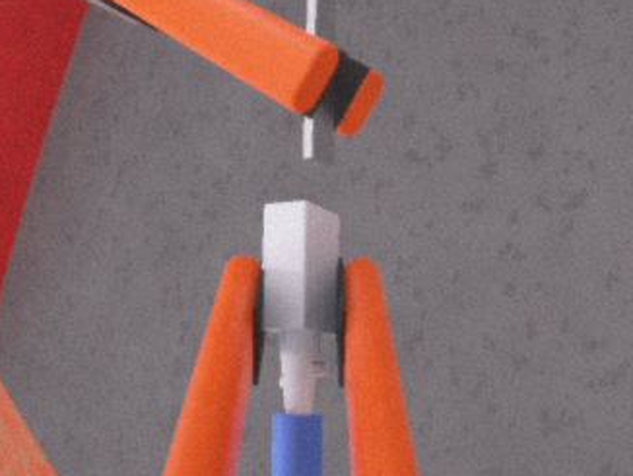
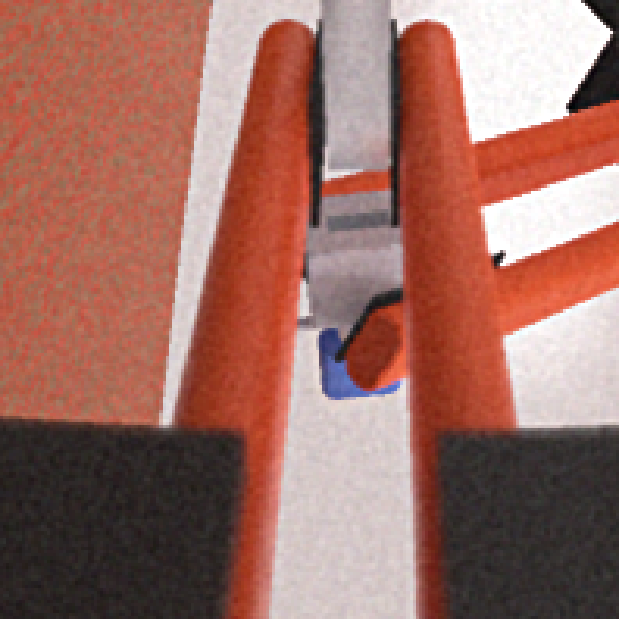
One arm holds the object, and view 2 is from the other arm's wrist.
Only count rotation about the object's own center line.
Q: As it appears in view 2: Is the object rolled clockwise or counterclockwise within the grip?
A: clockwise

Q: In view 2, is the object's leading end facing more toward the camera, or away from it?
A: toward

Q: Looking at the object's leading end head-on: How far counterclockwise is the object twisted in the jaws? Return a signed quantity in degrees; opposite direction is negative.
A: -28
